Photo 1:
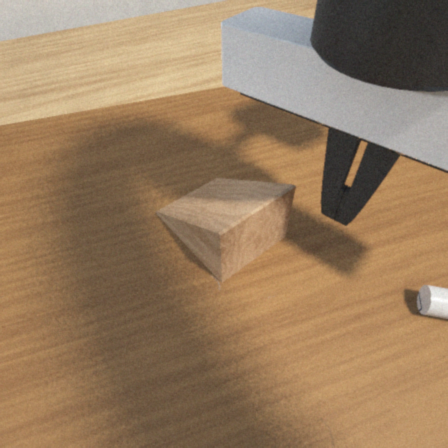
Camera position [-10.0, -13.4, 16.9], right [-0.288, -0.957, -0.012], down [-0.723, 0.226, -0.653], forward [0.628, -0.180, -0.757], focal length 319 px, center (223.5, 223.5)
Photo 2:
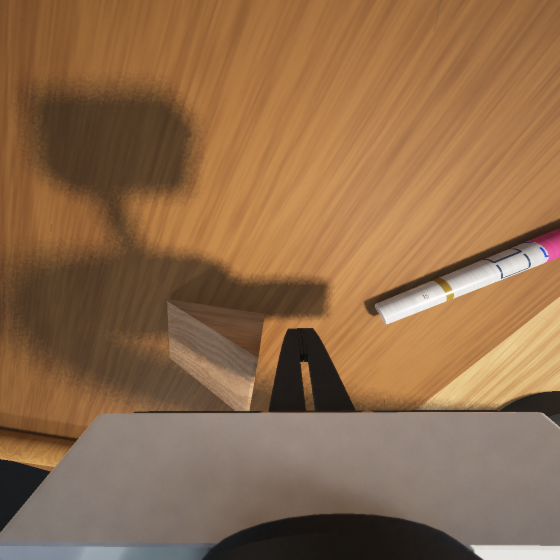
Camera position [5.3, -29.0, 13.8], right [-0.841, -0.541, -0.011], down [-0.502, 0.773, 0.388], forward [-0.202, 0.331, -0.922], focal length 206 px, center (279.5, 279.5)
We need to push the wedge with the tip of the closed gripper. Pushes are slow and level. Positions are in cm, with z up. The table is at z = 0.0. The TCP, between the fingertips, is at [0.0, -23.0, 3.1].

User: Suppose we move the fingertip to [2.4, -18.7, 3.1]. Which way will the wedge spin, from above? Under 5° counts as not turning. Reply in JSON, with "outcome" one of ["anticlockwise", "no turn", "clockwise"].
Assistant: {"outcome": "anticlockwise"}

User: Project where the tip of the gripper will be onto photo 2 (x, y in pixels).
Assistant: [234, 358]

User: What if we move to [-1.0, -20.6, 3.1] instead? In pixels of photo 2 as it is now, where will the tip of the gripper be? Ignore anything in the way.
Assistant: [293, 361]

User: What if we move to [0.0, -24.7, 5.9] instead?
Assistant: [326, 342]

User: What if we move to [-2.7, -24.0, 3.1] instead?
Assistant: [345, 339]

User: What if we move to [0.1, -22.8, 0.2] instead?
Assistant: [294, 308]
